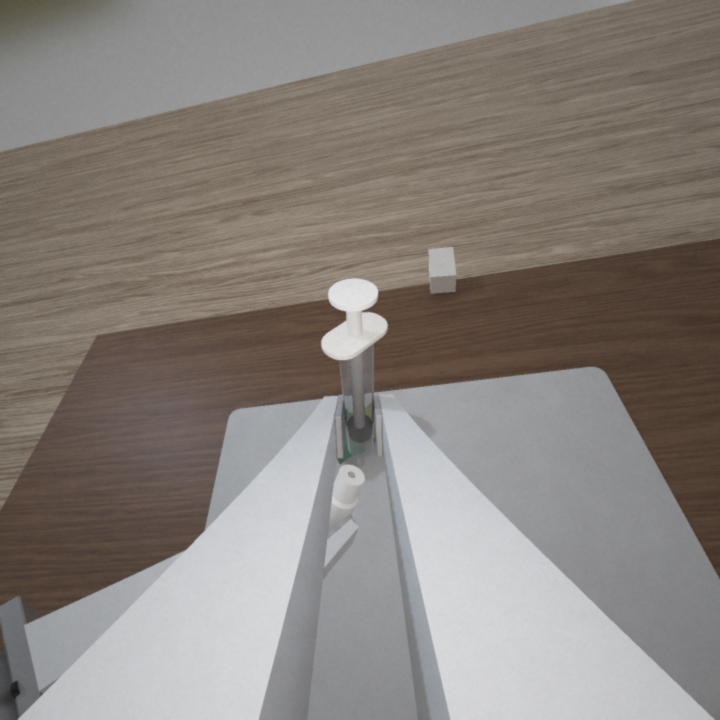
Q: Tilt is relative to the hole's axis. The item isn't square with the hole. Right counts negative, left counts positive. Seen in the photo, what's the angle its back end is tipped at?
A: 13°
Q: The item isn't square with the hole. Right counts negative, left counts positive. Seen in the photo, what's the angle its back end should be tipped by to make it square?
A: -13°
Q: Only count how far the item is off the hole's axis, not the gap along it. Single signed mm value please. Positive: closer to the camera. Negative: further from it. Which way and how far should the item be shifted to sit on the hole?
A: -2.5
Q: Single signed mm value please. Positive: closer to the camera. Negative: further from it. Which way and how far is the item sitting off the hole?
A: 2.5
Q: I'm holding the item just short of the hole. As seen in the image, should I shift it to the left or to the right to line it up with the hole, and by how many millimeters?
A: To the left, 2.1 mm
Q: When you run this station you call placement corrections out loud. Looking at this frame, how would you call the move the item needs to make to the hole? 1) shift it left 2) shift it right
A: 1
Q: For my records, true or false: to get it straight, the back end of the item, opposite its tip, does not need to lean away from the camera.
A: False
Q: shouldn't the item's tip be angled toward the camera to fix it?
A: yes
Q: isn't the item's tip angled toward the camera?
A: no
